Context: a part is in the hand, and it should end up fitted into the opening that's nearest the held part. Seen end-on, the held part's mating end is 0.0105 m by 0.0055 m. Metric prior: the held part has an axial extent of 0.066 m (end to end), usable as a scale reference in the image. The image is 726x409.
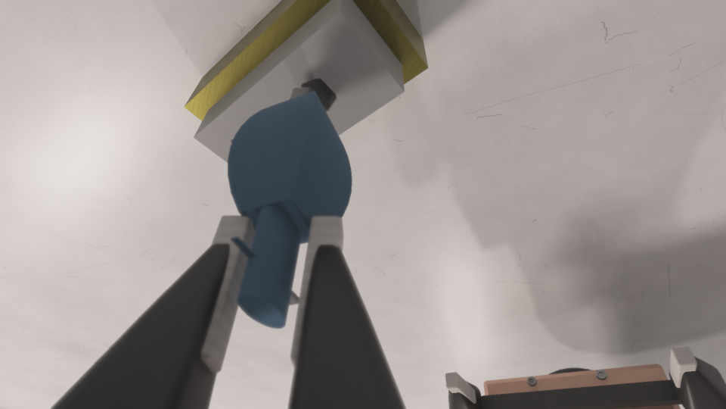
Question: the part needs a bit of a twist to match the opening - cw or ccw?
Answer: ccw

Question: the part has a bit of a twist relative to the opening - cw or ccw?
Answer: cw

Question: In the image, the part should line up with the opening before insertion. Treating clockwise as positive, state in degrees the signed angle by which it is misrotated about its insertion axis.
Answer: +18°

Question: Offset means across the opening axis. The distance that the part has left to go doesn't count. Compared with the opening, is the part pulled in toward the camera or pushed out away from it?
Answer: Pushed out

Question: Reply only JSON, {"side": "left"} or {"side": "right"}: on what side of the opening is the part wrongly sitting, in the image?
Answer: {"side": "left"}
